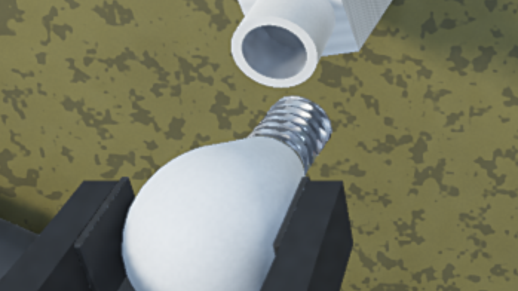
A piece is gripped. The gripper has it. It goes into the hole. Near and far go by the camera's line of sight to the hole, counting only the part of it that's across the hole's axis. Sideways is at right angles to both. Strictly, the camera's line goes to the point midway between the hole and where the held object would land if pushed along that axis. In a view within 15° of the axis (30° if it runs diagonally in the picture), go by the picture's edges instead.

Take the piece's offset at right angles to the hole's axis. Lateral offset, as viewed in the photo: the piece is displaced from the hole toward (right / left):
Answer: Right
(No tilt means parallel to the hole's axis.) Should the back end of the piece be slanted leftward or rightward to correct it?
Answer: It should be slanted rightward.
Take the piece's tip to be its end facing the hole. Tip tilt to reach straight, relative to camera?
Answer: 6° away from the camera.
